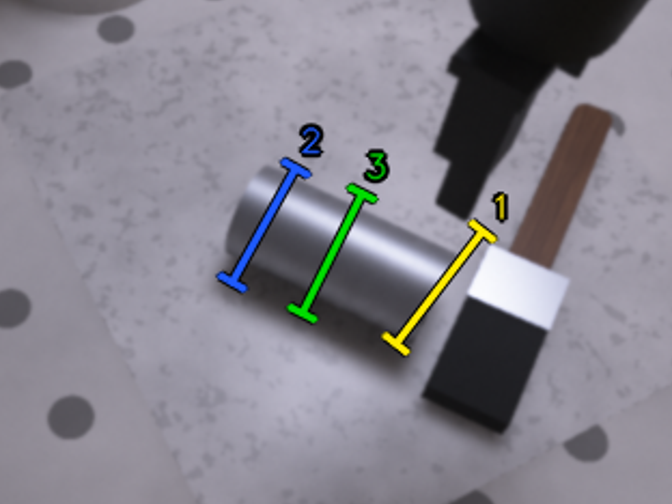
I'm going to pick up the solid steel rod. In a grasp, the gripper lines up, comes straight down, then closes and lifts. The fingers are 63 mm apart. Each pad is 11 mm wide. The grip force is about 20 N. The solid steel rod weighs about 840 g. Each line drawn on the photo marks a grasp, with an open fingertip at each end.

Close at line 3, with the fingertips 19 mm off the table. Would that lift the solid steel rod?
Yes.
